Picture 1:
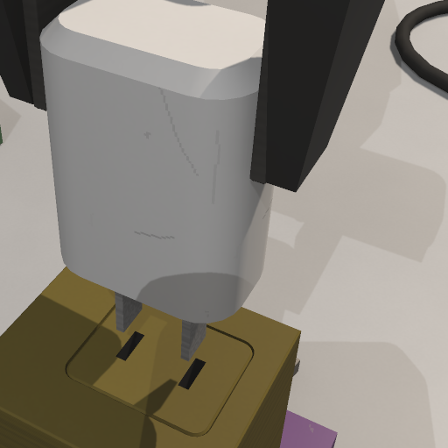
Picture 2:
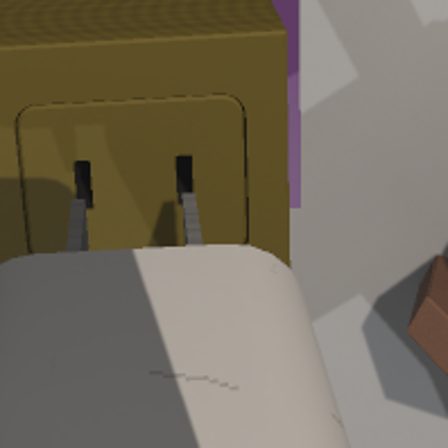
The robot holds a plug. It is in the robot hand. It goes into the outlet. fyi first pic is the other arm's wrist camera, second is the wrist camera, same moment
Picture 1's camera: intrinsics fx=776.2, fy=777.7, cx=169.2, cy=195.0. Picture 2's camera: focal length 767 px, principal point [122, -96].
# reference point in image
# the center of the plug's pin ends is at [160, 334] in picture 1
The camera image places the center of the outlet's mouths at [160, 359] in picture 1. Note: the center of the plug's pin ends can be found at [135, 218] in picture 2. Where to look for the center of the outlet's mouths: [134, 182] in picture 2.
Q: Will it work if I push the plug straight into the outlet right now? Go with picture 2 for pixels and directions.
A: Yes. It's lined up and straight, so guide it straight in.
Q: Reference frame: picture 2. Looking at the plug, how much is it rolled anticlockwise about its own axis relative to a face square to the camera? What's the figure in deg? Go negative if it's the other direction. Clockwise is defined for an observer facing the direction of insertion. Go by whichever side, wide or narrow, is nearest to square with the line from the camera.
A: 2
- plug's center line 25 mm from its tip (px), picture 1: [162, 225]
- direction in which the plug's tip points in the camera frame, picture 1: [-0.02, 0.78, 0.63]
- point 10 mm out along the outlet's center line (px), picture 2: [135, 234]
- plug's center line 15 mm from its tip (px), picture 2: [136, 314]
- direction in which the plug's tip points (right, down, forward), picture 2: [0.00, -0.23, 0.97]
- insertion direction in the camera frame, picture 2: [0.00, -0.23, 0.97]
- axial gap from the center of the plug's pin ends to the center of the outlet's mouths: 6.9 mm
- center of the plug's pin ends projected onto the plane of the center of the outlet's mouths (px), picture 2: [134, 183]
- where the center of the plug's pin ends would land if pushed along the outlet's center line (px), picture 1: [160, 360]
